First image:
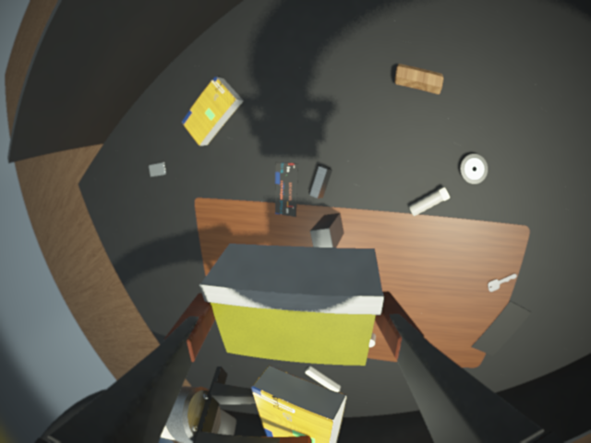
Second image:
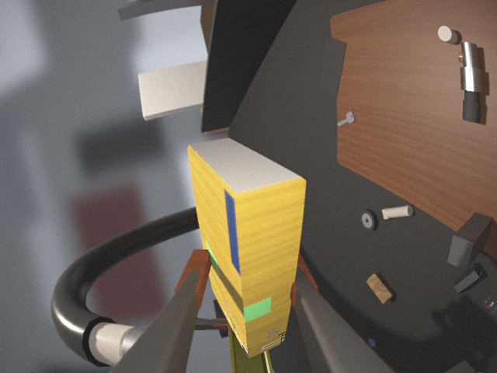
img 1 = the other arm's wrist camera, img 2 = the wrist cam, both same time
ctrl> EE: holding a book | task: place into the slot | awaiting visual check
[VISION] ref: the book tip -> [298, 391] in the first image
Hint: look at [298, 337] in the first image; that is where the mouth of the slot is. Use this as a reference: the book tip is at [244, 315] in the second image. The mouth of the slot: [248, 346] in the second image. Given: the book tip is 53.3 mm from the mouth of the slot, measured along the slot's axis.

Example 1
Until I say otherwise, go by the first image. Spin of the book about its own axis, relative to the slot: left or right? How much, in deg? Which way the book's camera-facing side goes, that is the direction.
left, 19 degrees
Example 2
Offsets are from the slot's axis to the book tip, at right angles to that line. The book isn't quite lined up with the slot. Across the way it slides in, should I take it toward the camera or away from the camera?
away
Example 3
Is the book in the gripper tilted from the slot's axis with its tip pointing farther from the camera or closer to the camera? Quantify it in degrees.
farther, 1 degree
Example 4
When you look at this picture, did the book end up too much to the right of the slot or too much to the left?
left
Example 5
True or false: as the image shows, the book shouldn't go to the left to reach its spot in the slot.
True
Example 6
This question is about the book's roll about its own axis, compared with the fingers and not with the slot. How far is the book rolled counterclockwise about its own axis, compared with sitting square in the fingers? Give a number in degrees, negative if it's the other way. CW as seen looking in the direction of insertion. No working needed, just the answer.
24
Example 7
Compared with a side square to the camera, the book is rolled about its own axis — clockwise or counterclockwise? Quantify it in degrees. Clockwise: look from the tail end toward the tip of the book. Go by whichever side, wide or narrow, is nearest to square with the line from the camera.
counterclockwise, 31 degrees
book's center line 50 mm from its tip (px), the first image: [300, 422]
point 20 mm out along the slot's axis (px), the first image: [300, 360]
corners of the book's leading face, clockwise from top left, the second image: [214, 290], [240, 281], [281, 343], [249, 358]
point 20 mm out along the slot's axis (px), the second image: [248, 335]
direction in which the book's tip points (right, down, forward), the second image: [0.03, 0.90, 0.43]
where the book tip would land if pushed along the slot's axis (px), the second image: [246, 349]
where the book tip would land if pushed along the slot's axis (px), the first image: [293, 340]
